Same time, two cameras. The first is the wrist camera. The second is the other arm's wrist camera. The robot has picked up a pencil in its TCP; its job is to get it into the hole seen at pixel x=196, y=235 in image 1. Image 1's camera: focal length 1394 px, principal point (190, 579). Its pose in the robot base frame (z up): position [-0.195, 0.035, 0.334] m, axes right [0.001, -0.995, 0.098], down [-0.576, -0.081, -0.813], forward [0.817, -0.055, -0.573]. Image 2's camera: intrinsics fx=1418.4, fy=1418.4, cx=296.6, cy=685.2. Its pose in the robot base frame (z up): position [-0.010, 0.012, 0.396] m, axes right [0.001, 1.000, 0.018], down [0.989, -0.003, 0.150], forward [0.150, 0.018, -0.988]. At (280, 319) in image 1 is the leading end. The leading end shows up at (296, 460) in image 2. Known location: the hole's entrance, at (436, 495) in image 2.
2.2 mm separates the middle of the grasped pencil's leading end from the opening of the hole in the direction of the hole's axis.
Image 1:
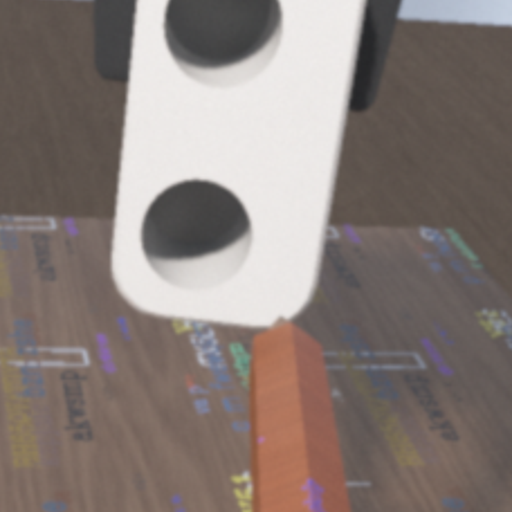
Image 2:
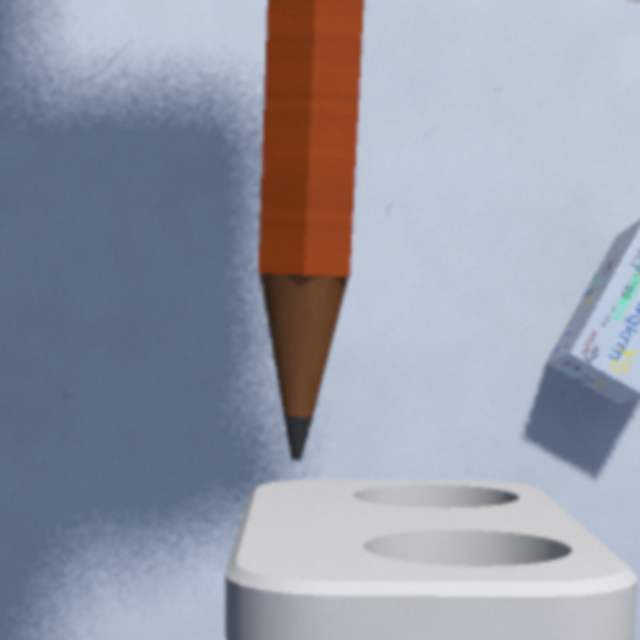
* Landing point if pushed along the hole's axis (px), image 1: (279, 314)
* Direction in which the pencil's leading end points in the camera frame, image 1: [0.03, -0.46, 0.89]

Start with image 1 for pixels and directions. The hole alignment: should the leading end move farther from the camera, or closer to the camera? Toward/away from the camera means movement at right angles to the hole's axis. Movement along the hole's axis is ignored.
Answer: Closer

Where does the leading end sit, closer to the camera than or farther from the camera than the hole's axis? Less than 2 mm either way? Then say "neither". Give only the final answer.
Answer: Farther
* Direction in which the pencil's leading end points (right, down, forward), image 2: [-0.04, 0.96, 0.28]
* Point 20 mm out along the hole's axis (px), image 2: (442, 275)

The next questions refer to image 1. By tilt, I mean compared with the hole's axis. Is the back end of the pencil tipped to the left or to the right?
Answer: left
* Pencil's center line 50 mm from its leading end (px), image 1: (293, 451)

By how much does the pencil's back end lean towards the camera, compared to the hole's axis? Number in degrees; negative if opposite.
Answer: 1
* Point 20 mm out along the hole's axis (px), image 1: (198, 276)
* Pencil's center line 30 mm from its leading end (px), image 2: (309, 143)
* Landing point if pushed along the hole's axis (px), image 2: (296, 481)
